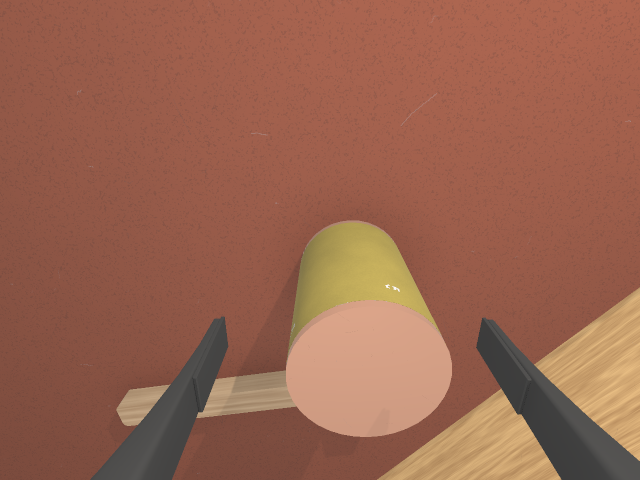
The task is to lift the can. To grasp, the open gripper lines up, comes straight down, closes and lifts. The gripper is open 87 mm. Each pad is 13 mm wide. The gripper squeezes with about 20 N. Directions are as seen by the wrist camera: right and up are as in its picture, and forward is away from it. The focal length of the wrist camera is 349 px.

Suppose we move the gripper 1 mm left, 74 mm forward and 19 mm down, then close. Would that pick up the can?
No.

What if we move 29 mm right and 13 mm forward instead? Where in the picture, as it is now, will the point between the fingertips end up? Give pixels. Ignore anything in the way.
(424, 324)

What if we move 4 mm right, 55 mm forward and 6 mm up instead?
(349, 290)

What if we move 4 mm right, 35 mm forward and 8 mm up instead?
(354, 292)

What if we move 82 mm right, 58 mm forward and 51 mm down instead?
(501, 402)

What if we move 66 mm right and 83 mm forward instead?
(451, 294)

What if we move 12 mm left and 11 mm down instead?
(317, 365)

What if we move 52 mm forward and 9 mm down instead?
(342, 321)
